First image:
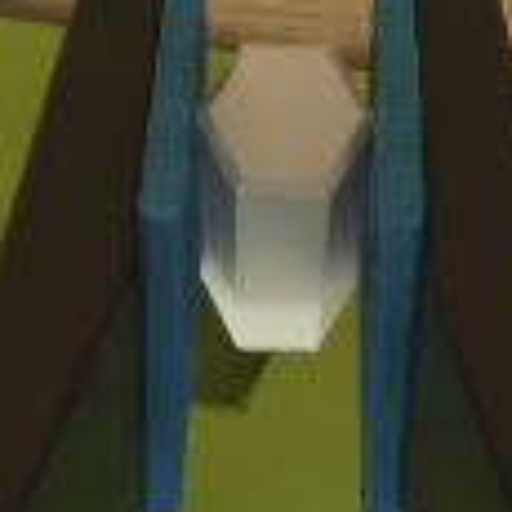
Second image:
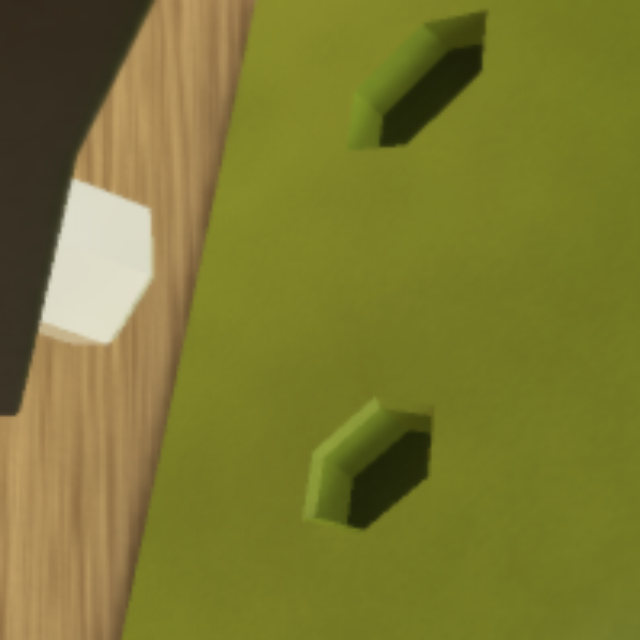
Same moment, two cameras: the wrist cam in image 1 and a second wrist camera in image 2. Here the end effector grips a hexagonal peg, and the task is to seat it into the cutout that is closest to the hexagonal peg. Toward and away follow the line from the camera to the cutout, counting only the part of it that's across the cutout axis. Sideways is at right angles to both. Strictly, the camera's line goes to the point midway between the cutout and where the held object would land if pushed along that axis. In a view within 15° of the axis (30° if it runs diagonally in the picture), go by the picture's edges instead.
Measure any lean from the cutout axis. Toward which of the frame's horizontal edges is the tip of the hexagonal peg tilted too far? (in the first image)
Toward the bottom edge
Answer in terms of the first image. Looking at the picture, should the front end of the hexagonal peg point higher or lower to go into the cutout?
higher
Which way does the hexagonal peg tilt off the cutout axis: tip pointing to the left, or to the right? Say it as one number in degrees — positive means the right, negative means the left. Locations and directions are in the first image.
11
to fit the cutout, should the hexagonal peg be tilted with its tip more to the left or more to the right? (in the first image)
left
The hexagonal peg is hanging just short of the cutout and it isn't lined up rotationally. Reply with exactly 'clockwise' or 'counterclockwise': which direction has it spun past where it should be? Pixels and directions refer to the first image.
counterclockwise
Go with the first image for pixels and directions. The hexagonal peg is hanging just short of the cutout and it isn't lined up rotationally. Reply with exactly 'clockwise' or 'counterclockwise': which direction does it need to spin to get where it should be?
clockwise
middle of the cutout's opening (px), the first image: [215, 337]
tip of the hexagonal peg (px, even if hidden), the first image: [279, 284]
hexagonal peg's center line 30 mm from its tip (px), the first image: [285, 117]
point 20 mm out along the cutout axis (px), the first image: [263, 298]
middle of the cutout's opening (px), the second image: [367, 463]
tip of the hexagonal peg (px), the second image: [116, 280]
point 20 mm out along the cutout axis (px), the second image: [177, 324]
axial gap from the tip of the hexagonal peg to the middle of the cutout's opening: 26 mm
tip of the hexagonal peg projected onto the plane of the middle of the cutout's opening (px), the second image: [366, 464]
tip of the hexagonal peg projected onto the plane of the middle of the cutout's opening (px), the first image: [214, 337]
